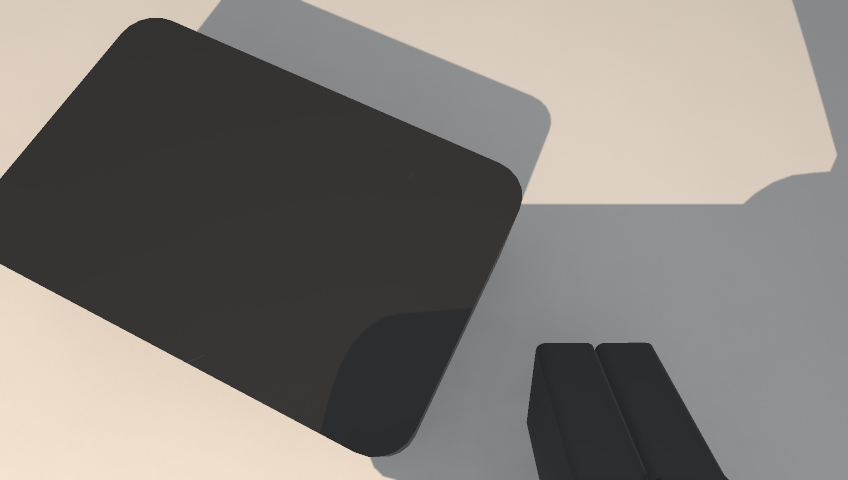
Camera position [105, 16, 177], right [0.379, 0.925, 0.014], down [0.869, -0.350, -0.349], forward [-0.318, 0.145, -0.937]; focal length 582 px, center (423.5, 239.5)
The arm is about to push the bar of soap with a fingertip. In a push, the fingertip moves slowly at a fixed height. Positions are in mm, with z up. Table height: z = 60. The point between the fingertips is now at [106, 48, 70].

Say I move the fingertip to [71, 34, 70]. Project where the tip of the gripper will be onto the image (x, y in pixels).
[438, 243]

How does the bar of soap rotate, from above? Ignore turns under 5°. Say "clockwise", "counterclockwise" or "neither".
counterclockwise

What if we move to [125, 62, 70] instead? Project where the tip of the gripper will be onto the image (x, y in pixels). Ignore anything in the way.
[708, 456]

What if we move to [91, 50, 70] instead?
[559, 307]
